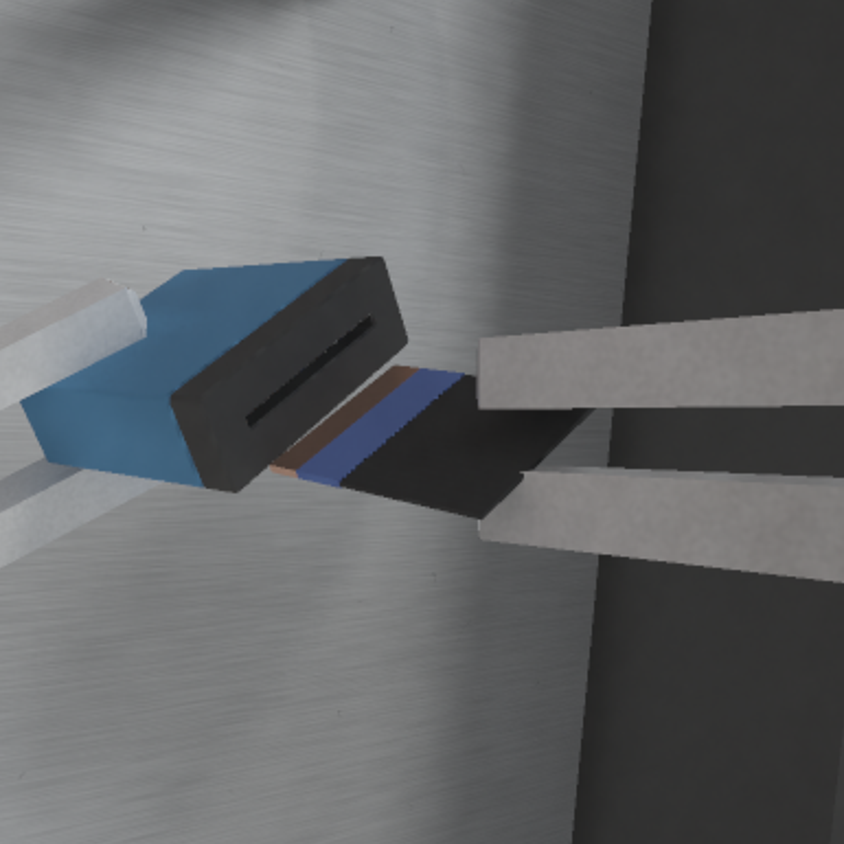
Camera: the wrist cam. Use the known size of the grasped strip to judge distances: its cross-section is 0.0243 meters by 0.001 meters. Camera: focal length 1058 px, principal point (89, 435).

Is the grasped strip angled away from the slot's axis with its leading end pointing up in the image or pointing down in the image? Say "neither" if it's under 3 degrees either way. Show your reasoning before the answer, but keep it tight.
Leading end at (335, 416)
20 mm back along its center line: (485, 441)
If it were straight, that would be at (485, 427)
The difference has a component of 14.2 px down in the image
At about 9.49 px/mm, that's 14.2 / 9.49 = 1.5 mm
Its tail end leans asin(1.5 / 20) = 4° that way, so its leading end points up in the image
Answer: Up
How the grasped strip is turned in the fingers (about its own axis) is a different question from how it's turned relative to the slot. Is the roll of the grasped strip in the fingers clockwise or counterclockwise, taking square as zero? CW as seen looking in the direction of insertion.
Counterclockwise
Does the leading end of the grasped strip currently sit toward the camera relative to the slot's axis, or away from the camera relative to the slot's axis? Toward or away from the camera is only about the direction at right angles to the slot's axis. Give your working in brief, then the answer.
Leading end at (335, 416), slot at (314, 368)
Gap along the axis ≈ 1.4 mm
Pushed straight in, it lands at (326, 415)
Its miss has a component of 15.2 px away from the camera
Scale that way ≈ 5.49 px/mm
Offset = 15.2 / 5.49 = 2.8 mm
Answer: Away
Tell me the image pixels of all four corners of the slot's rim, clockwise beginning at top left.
(247, 417), (371, 314), (374, 325), (251, 428)
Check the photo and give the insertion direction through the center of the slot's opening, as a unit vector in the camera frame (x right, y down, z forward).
[-0.61, -0.07, 0.79]
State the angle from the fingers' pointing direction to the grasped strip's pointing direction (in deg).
11 degrees
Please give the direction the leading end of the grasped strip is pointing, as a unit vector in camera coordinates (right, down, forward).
[-0.61, -0.15, 0.78]
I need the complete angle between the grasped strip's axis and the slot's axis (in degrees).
4 degrees
